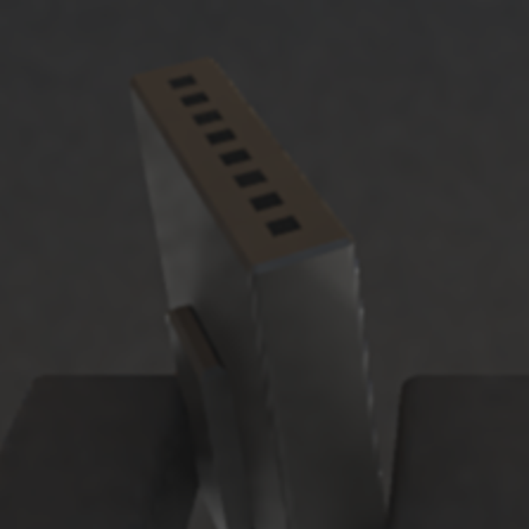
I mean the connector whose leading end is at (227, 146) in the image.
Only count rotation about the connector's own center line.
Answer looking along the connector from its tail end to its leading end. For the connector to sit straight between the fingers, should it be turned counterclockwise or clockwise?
Counterclockwise
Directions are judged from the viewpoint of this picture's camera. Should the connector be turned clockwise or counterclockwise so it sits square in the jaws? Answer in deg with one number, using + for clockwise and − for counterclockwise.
26.6
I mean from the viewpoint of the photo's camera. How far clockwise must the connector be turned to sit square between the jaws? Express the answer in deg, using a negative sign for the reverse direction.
26.6
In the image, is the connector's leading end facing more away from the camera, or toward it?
Toward
